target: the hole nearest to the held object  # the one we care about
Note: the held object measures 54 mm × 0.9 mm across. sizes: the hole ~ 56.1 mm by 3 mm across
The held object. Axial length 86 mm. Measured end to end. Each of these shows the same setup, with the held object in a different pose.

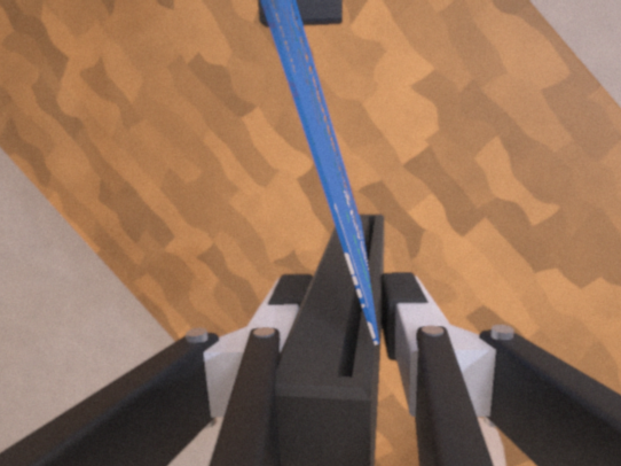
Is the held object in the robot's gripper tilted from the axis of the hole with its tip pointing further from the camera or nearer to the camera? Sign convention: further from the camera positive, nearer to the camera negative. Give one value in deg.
+11.5
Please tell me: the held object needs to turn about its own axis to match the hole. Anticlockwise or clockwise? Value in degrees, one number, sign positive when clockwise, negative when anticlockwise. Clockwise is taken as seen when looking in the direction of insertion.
+6.3
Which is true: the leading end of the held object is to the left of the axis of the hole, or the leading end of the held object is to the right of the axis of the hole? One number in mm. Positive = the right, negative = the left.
+2.8
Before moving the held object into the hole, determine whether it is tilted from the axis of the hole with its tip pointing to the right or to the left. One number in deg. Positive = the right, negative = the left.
+14.1
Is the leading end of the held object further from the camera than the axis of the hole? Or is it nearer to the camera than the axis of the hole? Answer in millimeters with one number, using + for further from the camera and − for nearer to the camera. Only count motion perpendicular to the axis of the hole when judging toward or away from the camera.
+7.1
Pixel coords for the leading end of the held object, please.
[367, 272]
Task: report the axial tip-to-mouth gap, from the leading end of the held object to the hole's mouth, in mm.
6.6 mm

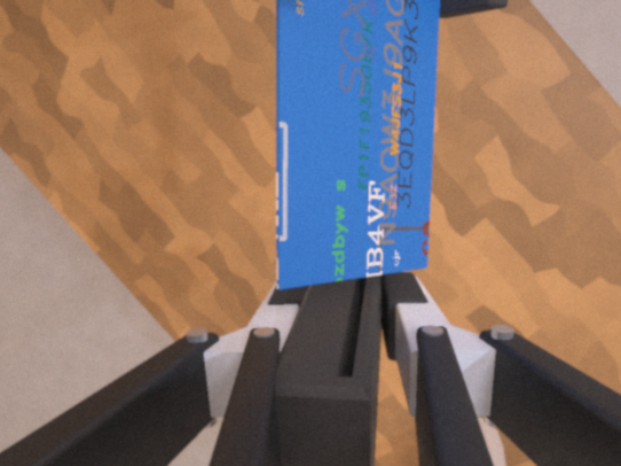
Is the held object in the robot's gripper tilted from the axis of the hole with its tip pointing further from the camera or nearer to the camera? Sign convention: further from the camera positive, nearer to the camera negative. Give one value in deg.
-14.6
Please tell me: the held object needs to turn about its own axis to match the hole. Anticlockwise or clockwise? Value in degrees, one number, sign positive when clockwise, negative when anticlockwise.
-36.2
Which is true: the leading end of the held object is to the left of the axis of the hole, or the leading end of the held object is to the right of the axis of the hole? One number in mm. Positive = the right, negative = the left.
+2.4
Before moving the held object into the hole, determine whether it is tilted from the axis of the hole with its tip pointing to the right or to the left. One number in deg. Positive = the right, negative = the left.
-2.2
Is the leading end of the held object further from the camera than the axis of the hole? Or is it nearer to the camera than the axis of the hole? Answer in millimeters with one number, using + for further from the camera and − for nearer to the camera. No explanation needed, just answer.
+1.2
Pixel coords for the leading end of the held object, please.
[365, 276]
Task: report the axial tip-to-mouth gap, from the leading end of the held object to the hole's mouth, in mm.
7.8 mm

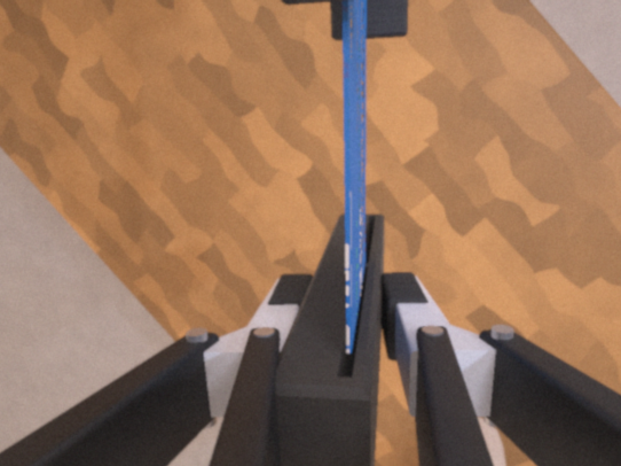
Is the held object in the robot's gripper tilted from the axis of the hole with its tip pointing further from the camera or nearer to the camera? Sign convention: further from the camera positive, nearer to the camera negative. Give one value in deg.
-1.5
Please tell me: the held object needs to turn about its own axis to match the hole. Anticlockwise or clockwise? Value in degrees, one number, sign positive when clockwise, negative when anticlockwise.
+0.5
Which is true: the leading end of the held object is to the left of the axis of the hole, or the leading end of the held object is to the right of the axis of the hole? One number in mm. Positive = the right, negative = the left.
+0.5
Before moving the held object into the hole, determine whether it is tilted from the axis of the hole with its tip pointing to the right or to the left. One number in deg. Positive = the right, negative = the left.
-0.7
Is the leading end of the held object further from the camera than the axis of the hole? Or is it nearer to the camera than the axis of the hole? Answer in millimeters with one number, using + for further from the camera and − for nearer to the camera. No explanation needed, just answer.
+4.4
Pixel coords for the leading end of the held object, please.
[358, 297]
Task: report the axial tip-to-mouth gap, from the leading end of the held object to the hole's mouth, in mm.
0.9 mm
